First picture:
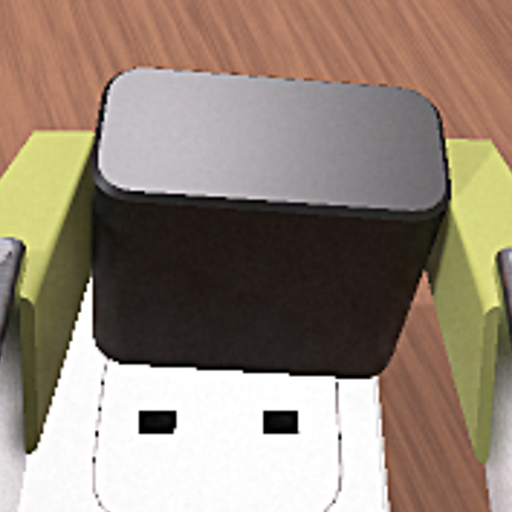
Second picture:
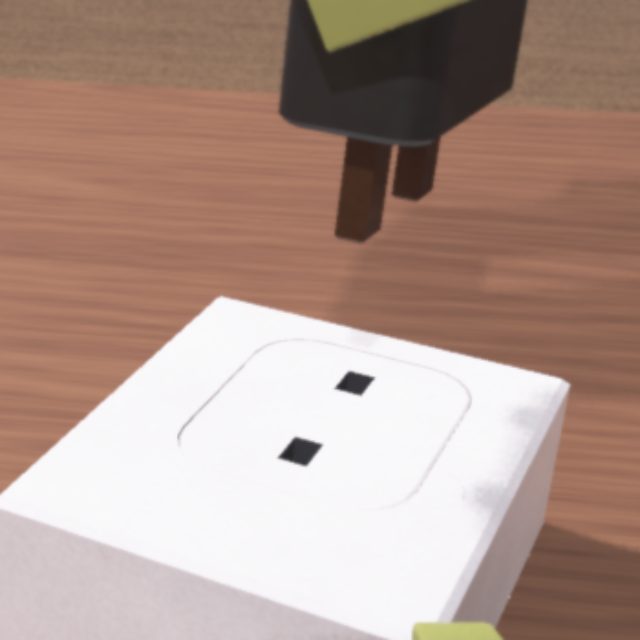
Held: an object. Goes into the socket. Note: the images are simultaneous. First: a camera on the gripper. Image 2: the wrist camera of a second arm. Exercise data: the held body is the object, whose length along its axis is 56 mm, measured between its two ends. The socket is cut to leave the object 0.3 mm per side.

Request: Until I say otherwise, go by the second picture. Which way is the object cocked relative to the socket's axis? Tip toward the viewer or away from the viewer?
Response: Toward

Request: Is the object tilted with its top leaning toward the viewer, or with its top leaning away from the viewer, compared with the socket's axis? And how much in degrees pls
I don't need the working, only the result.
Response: Away, 5°

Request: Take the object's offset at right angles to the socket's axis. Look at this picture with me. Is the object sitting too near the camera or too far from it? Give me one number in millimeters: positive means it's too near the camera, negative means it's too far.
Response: -1.9 mm

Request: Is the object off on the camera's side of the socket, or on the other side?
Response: the other side

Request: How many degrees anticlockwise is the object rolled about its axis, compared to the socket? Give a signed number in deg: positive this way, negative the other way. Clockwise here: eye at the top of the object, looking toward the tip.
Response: -1
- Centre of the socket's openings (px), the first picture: [218, 421]
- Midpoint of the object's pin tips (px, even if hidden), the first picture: [235, 358]
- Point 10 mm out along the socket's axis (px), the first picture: [217, 395]
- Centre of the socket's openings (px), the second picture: [328, 415]
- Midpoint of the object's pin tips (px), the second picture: [385, 214]
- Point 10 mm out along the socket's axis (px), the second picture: [334, 355]
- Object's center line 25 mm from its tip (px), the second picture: [412, 28]
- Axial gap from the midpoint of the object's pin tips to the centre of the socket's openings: 31.2 mm
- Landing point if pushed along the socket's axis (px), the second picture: [363, 412]
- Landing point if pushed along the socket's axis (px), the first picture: [236, 445]
